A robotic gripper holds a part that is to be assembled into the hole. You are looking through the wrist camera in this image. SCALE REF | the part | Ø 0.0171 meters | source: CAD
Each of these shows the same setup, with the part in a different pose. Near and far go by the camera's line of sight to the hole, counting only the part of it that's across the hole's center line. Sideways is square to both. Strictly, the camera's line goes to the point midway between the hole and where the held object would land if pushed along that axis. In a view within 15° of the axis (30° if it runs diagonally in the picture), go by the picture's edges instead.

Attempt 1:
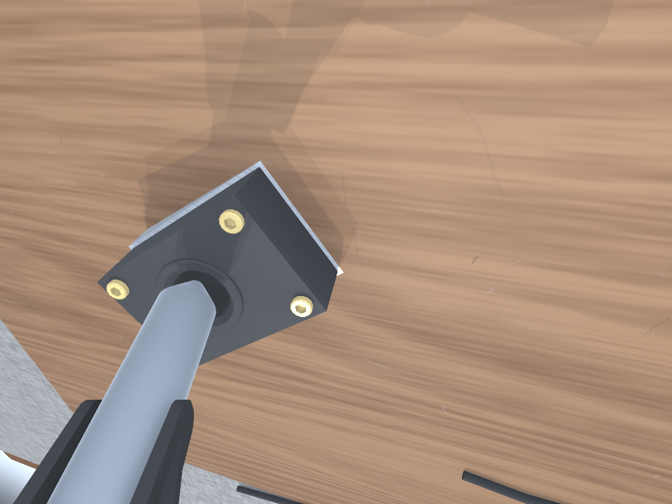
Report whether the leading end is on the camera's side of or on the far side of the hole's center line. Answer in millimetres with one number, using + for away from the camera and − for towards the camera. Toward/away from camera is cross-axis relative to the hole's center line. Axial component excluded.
-5.2
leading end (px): x=195, y=286
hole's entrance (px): x=198, y=299

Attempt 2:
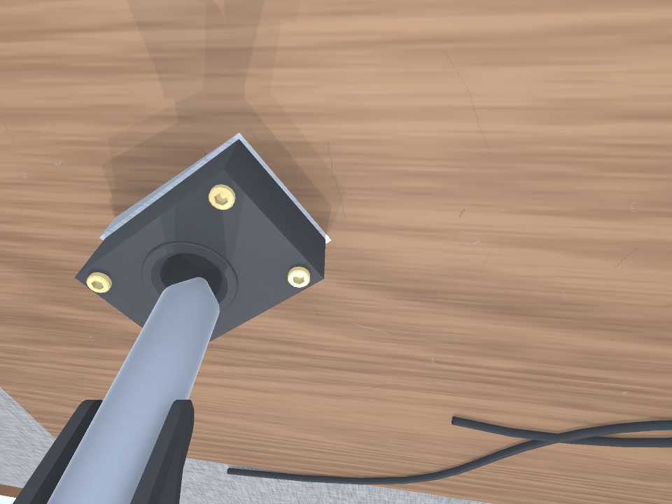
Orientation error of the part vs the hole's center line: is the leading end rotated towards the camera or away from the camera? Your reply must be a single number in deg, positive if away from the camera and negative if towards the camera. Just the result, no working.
-1
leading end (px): x=200, y=283
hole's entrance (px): x=189, y=282

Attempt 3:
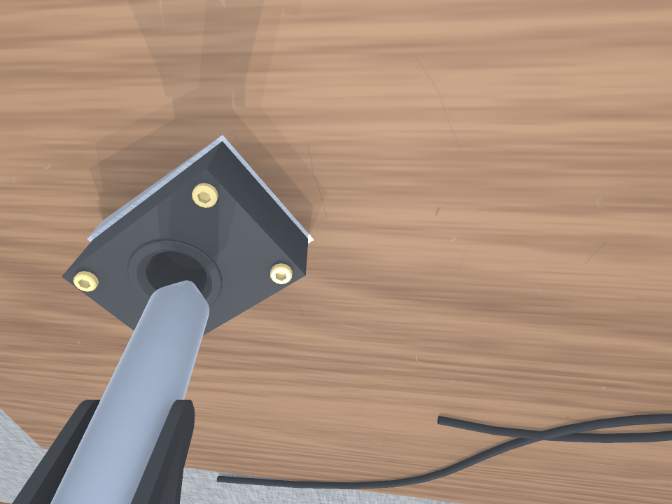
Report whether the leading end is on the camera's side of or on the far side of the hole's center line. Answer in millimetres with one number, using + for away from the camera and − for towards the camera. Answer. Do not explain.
-2.7
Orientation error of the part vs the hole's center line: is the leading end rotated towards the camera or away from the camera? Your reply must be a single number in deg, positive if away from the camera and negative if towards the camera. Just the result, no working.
+1
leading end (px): x=187, y=286
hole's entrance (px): x=174, y=280

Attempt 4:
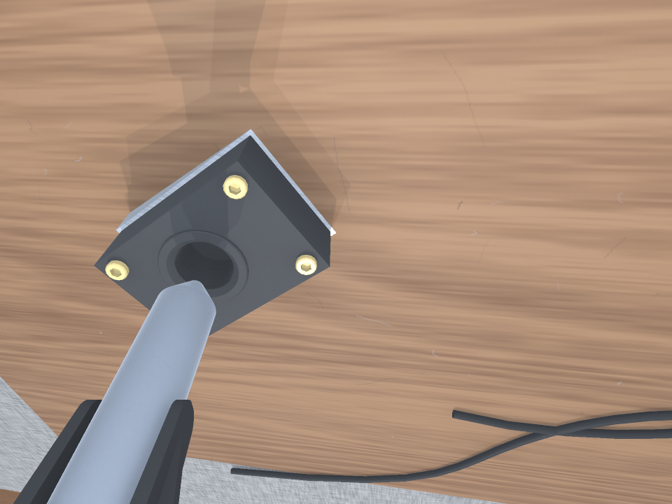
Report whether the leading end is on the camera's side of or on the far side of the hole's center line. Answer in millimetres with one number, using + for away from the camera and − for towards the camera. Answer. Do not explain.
0.0
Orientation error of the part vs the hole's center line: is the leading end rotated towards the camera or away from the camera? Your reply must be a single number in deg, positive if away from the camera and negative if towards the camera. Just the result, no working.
0
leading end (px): x=195, y=286
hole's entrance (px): x=202, y=269

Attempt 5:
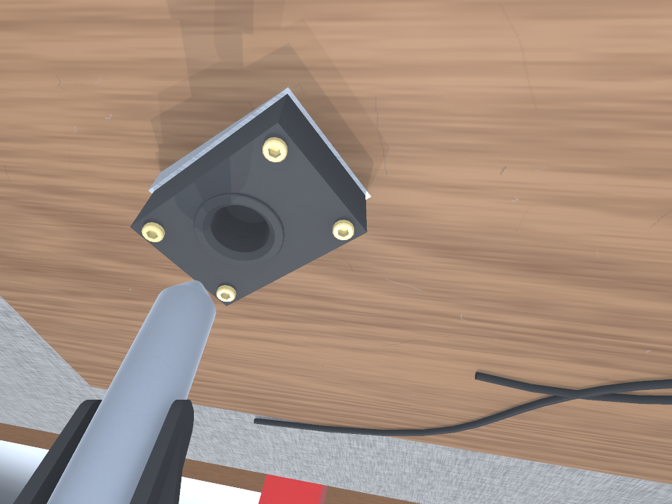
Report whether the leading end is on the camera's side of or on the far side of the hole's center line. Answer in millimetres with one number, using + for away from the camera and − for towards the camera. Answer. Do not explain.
+13.1
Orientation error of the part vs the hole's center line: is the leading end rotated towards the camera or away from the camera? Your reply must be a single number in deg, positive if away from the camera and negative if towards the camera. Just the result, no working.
+6
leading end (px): x=195, y=286
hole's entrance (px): x=238, y=233

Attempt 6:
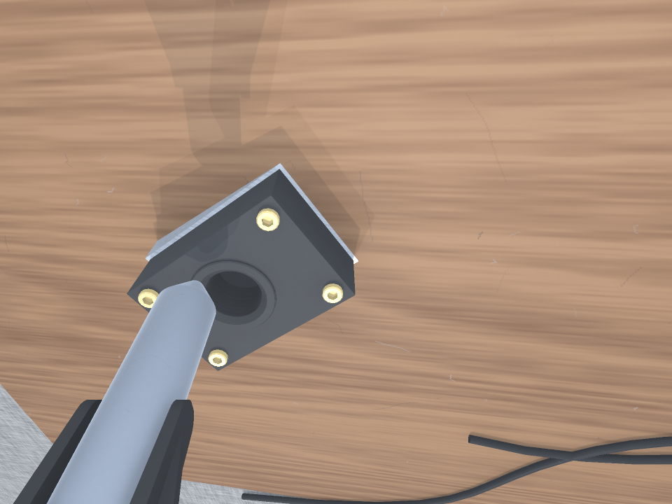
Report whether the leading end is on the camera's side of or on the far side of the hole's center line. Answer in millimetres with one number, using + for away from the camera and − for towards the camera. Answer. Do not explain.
-5.6
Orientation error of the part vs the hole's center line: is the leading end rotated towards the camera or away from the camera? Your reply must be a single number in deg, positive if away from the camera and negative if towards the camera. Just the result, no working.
-2
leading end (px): x=195, y=286
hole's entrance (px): x=232, y=298
